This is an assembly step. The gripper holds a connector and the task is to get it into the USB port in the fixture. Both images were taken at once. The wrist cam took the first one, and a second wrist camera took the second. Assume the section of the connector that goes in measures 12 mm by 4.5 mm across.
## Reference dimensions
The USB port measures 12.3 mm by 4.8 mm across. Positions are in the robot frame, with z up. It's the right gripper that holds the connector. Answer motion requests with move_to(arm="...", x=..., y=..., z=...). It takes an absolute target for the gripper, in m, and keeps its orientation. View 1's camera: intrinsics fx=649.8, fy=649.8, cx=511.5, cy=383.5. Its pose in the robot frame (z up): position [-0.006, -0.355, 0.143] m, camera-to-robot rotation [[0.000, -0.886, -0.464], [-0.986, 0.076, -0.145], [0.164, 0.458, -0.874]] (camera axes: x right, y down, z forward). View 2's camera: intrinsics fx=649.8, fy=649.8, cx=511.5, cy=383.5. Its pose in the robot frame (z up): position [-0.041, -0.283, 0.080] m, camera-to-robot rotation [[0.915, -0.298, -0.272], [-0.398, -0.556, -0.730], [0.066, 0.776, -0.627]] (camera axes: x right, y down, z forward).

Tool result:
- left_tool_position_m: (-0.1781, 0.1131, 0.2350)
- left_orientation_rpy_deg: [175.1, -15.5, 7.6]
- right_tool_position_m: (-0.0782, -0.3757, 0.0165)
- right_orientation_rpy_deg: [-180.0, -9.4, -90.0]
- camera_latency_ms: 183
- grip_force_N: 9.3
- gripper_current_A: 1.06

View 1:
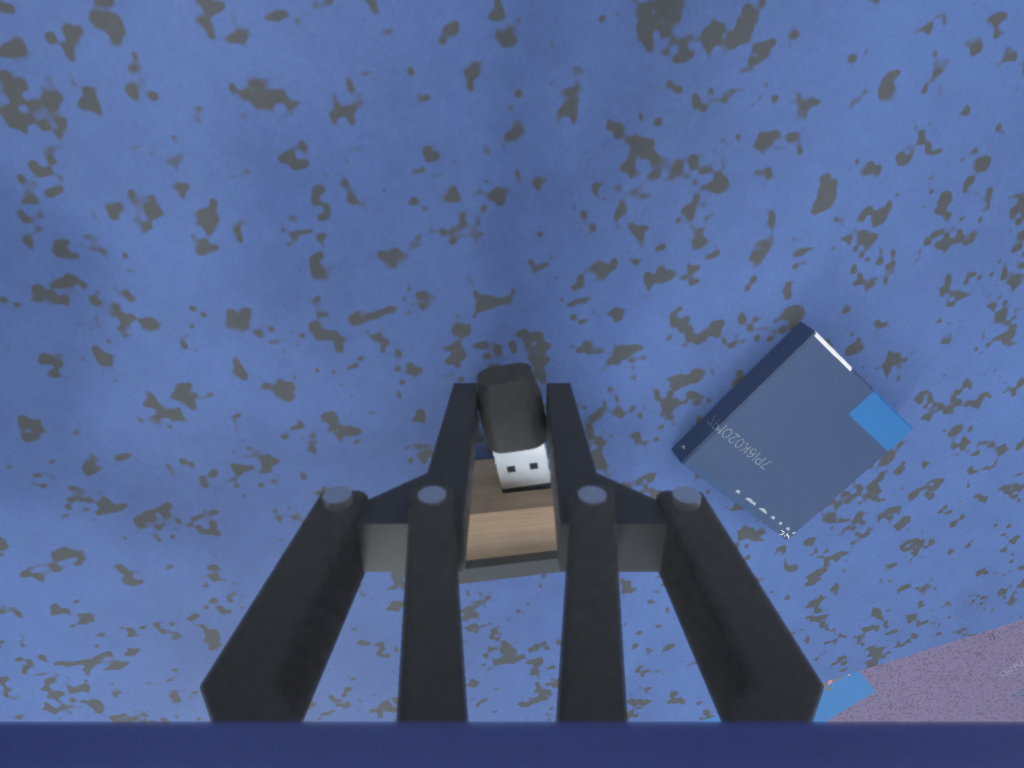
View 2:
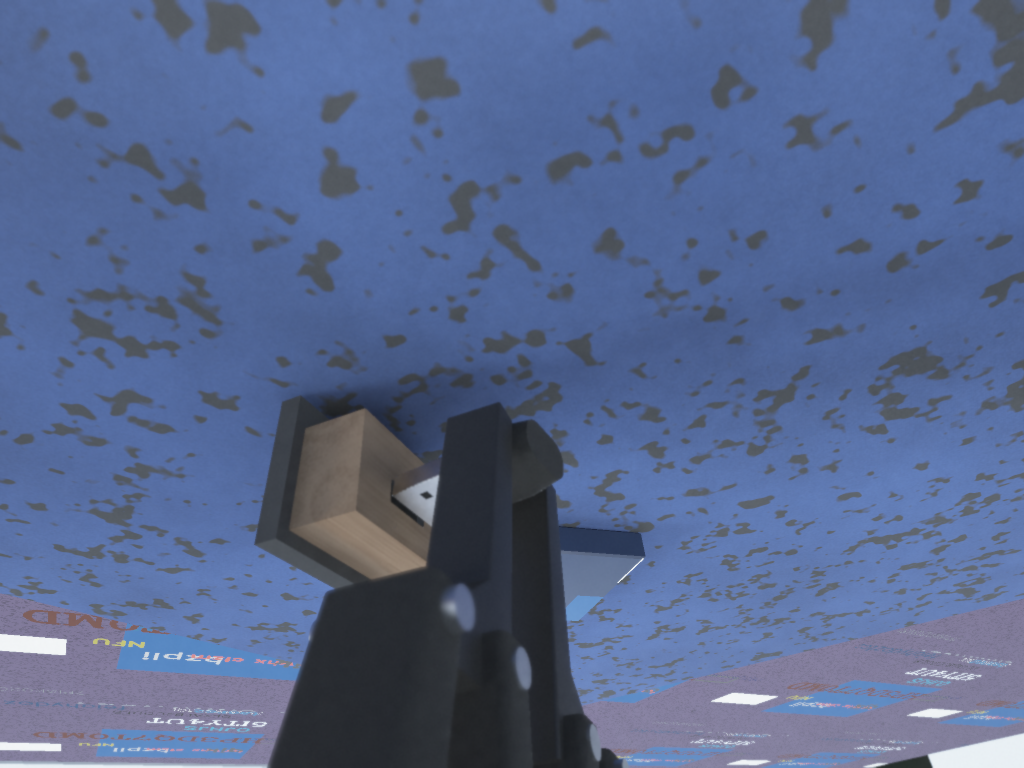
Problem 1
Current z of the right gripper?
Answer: 0.0165 m
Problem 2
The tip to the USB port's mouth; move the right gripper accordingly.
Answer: move_to(arm="right", x=-0.0794, y=-0.3757, z=0.0165)
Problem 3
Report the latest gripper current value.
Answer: 1.06 A
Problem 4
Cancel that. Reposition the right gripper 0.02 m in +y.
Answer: move_to(arm="right", x=-0.0782, y=-0.3557, z=0.0165)
